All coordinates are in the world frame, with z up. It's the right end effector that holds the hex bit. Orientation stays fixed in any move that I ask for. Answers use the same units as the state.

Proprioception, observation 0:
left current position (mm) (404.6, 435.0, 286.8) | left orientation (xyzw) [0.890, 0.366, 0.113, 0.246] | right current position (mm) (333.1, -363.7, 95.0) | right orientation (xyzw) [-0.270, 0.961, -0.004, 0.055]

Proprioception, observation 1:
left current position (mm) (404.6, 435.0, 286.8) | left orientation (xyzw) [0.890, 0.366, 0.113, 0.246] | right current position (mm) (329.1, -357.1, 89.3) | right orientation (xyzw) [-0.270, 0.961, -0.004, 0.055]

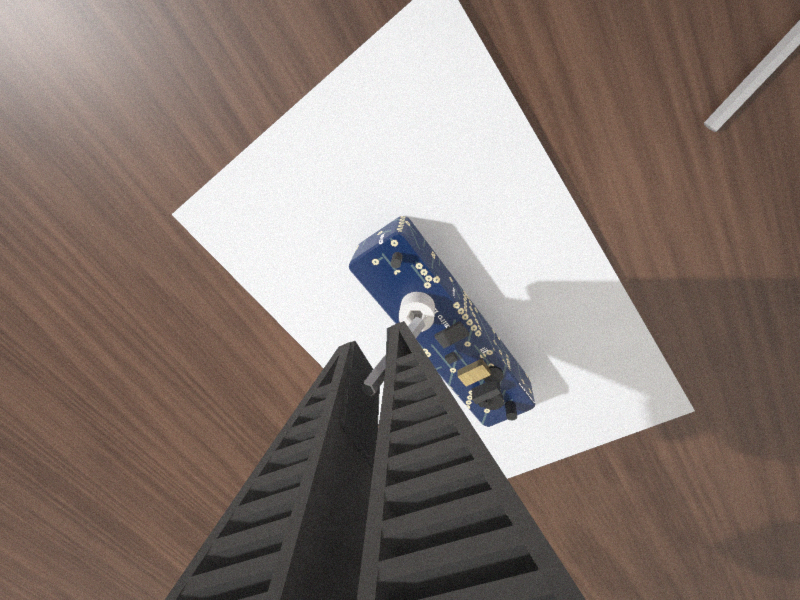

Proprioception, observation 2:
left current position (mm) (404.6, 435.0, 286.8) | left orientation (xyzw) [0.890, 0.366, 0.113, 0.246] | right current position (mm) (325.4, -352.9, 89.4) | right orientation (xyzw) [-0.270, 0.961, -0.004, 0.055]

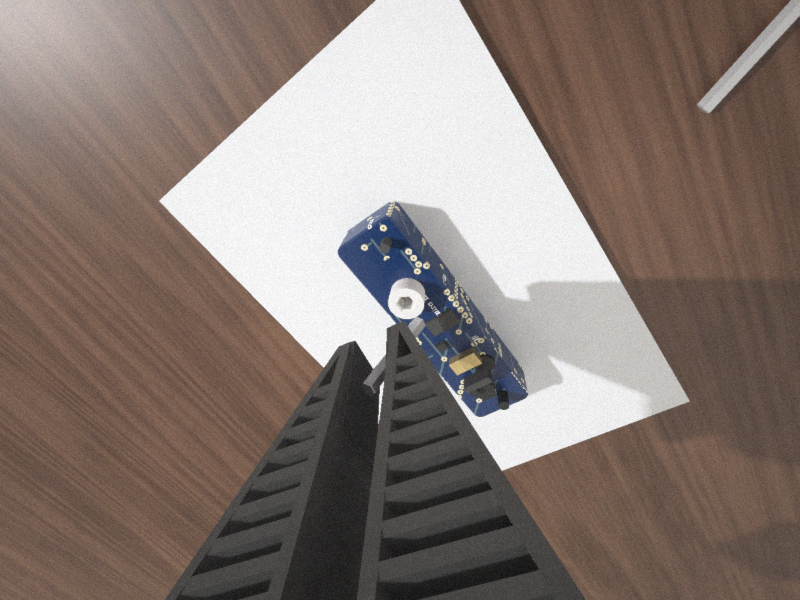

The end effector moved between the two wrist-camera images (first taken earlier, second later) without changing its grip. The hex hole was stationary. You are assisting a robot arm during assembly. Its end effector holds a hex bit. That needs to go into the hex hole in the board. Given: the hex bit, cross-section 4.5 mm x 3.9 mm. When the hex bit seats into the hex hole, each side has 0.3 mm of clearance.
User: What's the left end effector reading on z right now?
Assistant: 286.8
